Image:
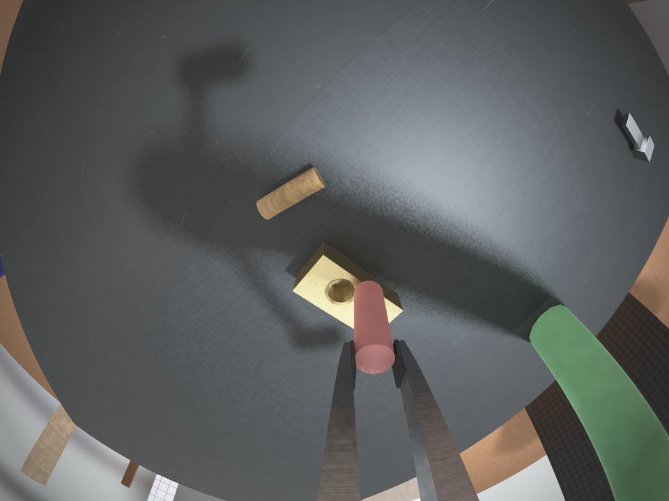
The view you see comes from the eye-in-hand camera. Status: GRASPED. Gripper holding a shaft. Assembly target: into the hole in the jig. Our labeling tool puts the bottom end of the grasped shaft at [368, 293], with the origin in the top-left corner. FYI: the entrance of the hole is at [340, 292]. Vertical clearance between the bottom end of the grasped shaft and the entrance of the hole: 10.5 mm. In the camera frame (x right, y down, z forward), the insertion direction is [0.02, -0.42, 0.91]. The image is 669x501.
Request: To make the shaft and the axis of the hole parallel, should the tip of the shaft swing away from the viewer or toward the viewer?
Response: Toward
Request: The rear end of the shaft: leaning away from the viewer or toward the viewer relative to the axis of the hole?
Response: Toward
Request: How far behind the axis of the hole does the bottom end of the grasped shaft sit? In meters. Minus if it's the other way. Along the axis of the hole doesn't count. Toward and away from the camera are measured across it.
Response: -0.0037
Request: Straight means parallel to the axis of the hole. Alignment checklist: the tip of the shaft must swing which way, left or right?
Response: left
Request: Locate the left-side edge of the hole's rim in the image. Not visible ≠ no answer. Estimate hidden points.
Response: [327, 293]
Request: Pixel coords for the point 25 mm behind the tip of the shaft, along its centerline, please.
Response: [370, 311]
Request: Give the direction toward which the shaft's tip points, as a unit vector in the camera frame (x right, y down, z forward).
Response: [0.06, -0.35, 0.93]
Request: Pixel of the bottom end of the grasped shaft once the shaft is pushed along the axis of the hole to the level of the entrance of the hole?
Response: [367, 286]
